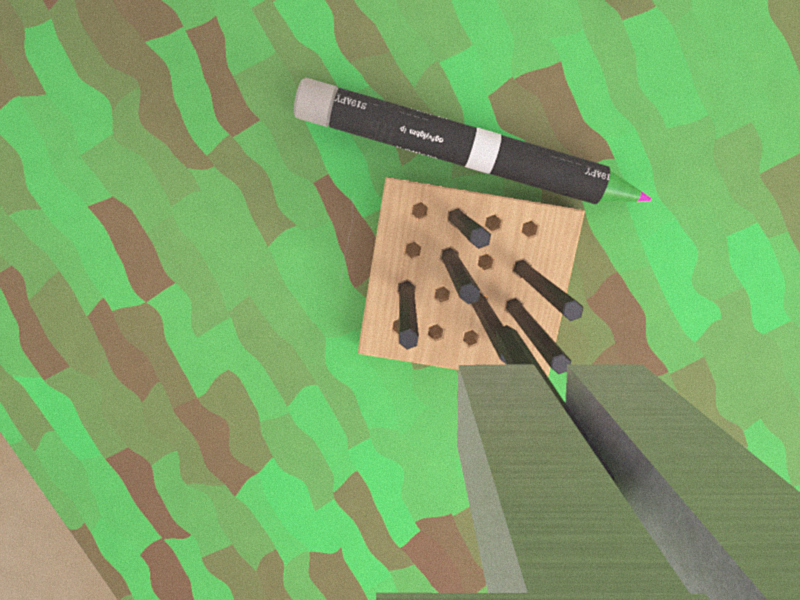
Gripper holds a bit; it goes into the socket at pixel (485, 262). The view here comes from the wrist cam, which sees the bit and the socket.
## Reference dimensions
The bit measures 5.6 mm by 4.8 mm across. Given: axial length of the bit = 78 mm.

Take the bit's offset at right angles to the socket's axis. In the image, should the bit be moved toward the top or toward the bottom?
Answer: Top

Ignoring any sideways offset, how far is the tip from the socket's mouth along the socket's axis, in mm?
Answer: Can't tell exactly from nearly end-on: about 60 to 85 mm. A look from the side would help.

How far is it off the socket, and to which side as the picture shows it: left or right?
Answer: 4.9 mm to the left
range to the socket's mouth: 23.7 cm
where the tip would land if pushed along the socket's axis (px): (471, 280)
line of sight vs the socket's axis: 11 degrees
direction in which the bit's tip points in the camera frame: [0.03, -0.18, 0.98]
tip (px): (506, 335)
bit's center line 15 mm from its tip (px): (515, 352)

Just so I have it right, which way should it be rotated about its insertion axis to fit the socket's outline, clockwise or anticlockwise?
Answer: Clockwise

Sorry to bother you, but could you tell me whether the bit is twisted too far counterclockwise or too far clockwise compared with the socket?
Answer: Counterclockwise
